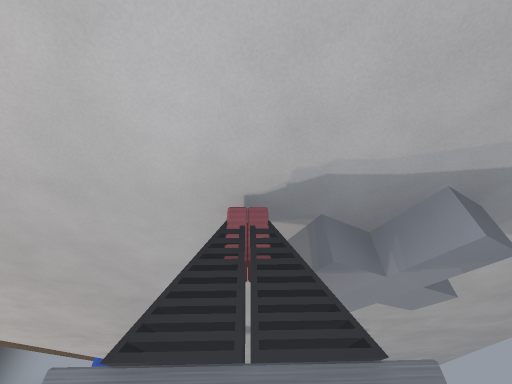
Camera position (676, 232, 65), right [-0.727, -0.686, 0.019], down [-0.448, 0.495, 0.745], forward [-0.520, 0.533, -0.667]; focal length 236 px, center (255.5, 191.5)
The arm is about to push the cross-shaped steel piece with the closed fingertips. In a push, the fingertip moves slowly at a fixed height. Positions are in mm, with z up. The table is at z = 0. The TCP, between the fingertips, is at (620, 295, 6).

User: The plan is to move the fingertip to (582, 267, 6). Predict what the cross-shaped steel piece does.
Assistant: It slides, and turns clockwise by about 20° (seen from above).

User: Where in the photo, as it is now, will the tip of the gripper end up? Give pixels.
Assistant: (353, 225)

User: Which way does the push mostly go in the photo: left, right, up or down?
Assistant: right

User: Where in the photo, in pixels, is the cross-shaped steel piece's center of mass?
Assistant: (373, 269)

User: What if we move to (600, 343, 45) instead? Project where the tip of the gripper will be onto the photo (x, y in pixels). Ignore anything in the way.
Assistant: (211, 349)

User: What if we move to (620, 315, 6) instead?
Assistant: (220, 238)
